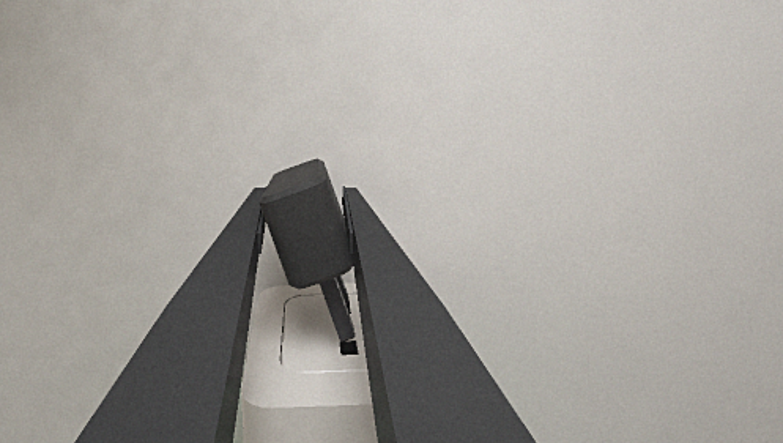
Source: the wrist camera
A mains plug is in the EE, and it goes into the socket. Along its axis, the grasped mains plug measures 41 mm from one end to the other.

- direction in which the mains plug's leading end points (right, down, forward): [0.34, 0.94, 0.01]
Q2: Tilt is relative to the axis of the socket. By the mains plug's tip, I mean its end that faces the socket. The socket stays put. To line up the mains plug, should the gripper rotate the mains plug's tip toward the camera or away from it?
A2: Rotate the tip 3° away from the camera.
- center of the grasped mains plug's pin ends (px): (345, 317)
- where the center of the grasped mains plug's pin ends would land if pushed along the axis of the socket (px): (345, 326)
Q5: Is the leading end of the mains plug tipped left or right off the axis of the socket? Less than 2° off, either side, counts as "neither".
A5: right
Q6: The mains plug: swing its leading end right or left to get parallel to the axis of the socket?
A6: left
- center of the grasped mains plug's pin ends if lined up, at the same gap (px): (345, 317)
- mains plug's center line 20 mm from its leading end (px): (320, 248)
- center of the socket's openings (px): (345, 326)
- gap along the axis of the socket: 2.5 mm
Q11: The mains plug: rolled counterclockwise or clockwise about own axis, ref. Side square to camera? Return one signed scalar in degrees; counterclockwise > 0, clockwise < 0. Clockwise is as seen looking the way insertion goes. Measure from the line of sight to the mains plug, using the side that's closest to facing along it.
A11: -5
